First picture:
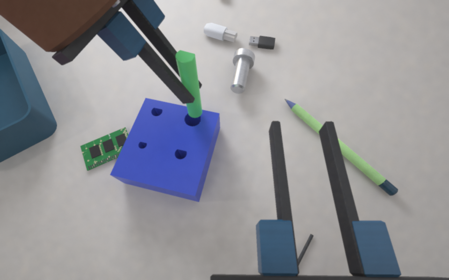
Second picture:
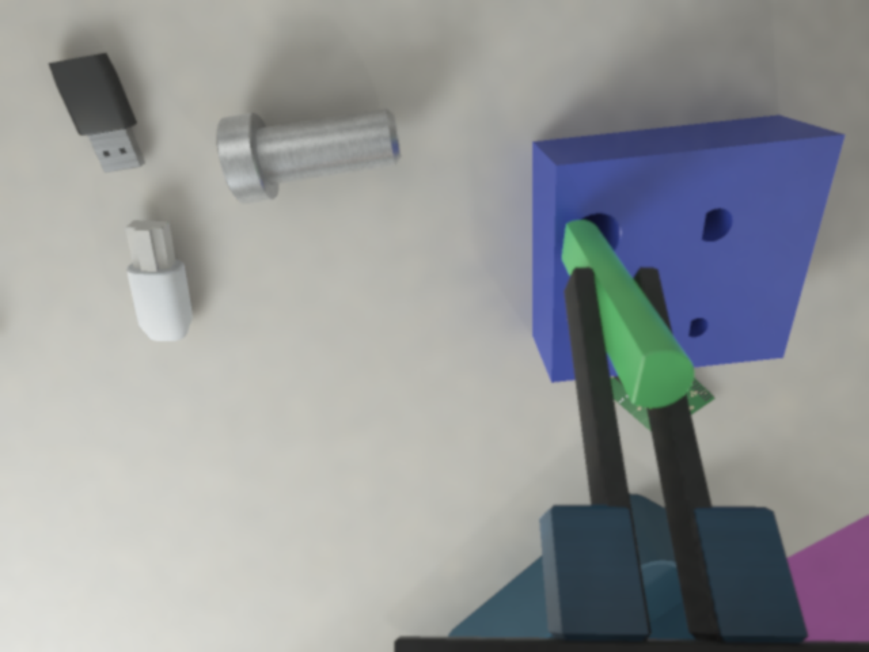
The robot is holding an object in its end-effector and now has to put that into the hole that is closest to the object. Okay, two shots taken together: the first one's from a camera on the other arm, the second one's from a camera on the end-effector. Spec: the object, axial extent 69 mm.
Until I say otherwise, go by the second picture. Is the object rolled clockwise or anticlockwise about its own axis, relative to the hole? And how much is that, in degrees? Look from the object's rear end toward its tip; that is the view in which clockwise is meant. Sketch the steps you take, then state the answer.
Across its tip, its midline runs from (558, 241) to (594, 241)
Matched to the hole, that would run from (558, 242) to (595, 239)
So it's rolled about 5° clockwise
=> 5° clockwise

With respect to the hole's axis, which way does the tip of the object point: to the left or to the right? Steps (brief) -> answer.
Tip at (576, 241)
50 mm back along its center line: (628, 329)
If it were straight, that would be at (642, 328)
The difference has a component of 13.8 px to the left
At about 4.49 px/mm, that's 13.8 / 4.49 = 3.1 mm
Its rear end leans asin(3.1 / 50) = 4° that way, so its tip points to the right
=> Right

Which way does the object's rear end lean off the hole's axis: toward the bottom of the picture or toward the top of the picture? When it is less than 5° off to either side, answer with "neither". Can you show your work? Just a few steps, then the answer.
Tip at (576, 241)
50 mm back along its center line: (628, 329)
If it were straight, that would be at (642, 328)
The difference has a component of 0.9 px toward the bottom of the picture
At about 4.0 px/mm, that's 0.9 / 4.0 = 0.2 mm
Its rear end leans asin(0.2 / 50) = 0° that way
=> neither
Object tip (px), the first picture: (195, 111)
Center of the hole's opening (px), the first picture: (192, 119)
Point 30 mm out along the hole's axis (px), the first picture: (188, 101)
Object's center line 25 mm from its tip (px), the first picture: (192, 95)
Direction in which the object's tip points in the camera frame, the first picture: [-0.01, 0.47, 0.89]
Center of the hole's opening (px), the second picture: (594, 238)
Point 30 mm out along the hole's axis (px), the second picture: (631, 282)
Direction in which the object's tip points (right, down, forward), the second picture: [0.01, -0.50, 0.87]
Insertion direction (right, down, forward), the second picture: [-0.05, -0.49, 0.87]
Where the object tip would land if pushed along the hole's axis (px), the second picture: (574, 237)
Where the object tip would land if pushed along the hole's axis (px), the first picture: (195, 113)
